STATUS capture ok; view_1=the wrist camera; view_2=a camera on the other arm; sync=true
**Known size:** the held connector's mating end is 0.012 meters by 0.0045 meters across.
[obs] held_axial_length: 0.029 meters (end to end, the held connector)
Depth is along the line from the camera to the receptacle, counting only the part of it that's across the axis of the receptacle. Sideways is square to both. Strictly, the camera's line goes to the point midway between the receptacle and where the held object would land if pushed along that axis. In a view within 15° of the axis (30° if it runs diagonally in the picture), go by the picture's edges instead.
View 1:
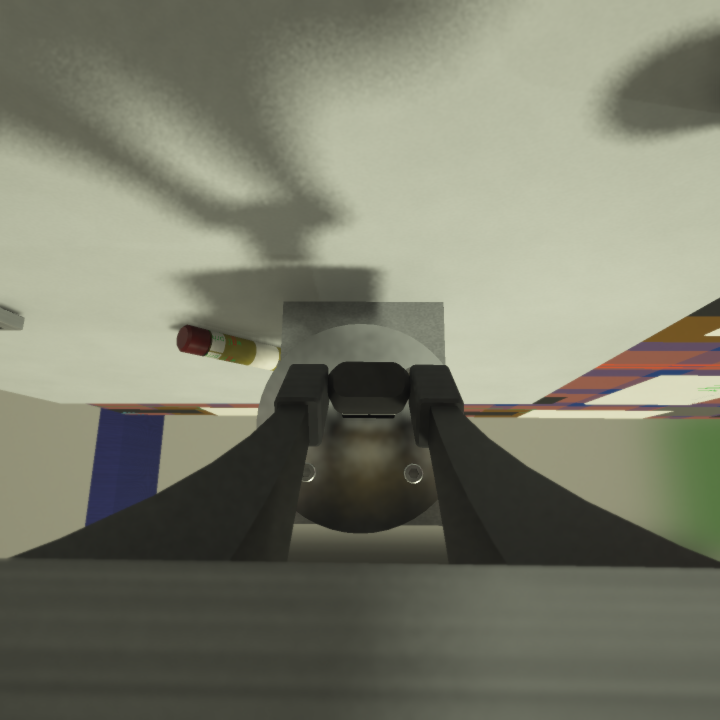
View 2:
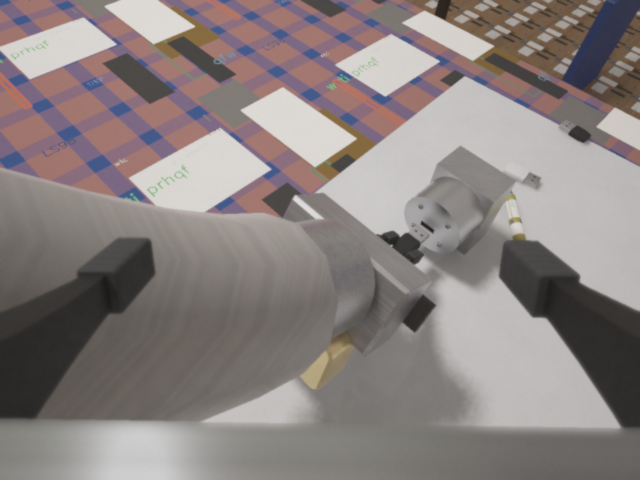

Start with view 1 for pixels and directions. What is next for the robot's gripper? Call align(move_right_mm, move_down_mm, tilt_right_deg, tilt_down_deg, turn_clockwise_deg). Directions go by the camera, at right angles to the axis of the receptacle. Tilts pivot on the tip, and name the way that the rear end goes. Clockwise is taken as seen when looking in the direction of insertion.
align(-0.1, 0.0, 0, 0, 0)
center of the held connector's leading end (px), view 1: [368, 404]
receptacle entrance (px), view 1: [368, 408]
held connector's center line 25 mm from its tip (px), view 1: [368, 384]
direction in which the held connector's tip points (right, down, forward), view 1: [0.02, 0.23, 0.97]
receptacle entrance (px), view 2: [427, 227]
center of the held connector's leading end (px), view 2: [423, 230]
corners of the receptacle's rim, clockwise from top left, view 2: [421, 220], [434, 230], [433, 234], [420, 224]
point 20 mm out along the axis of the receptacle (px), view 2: [410, 242]
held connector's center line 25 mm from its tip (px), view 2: [401, 249]
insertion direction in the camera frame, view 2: [0.71, -0.54, 0.45]
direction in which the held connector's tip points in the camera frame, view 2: [0.71, -0.54, 0.45]
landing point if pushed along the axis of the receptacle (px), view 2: [427, 227]
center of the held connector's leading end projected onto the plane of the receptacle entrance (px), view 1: [368, 408]
